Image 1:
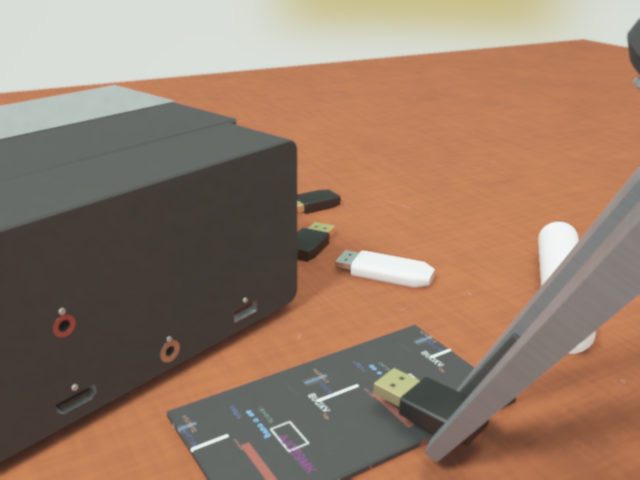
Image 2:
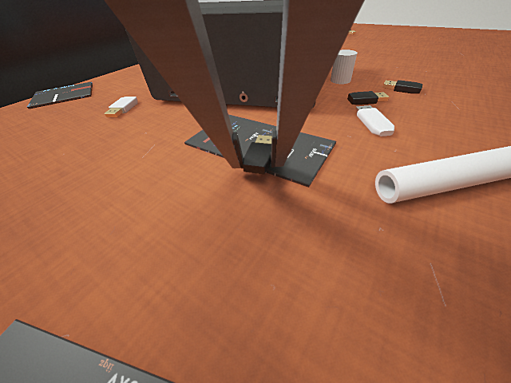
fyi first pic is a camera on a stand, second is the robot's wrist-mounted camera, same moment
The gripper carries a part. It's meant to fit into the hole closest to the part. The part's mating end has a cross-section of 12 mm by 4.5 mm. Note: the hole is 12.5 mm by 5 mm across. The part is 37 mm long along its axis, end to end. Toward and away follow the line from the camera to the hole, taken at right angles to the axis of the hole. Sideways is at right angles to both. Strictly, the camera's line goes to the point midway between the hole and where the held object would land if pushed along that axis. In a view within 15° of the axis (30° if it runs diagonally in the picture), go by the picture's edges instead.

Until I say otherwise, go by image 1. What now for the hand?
It's lined up and straight, so slide it straight in.
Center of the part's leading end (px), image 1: (383, 380)
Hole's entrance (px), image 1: (245, 311)
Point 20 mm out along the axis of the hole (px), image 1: (281, 329)
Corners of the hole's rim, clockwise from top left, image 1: (234, 311), (256, 300), (256, 310), (234, 322)
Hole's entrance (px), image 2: (281, 99)
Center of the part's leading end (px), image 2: (266, 138)
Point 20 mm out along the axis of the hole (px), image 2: (278, 108)
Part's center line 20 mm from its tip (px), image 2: (260, 153)
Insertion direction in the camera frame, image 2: [0.23, -0.69, 0.68]
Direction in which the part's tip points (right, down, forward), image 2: [0.23, -0.69, 0.68]
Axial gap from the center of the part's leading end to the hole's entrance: 69 mm
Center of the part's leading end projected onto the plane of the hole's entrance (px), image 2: (281, 99)
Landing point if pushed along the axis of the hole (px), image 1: (245, 311)
